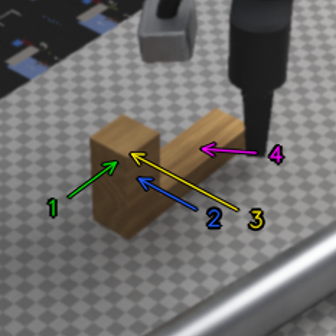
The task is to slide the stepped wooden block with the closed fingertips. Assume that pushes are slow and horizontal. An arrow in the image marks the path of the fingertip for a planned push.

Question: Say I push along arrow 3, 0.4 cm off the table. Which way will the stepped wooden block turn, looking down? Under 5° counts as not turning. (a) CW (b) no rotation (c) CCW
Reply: c

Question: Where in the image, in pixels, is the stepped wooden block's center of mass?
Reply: (154, 169)

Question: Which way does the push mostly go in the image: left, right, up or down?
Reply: left

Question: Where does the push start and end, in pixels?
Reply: From (237, 209) to (131, 154)
